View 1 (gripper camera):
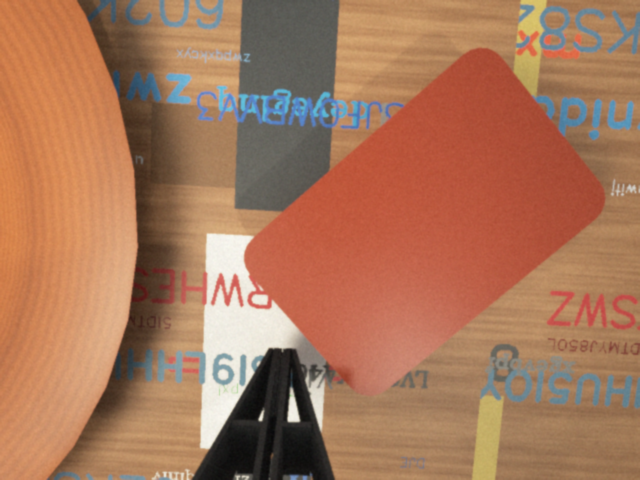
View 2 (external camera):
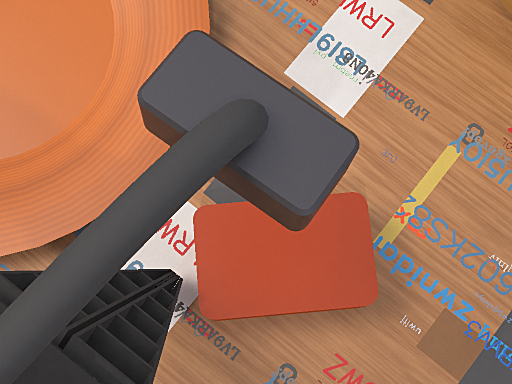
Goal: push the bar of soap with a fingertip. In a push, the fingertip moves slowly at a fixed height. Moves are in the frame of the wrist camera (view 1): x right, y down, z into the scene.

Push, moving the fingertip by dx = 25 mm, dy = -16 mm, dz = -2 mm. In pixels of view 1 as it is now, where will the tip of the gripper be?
(363, 316)

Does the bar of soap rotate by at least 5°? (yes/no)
yes
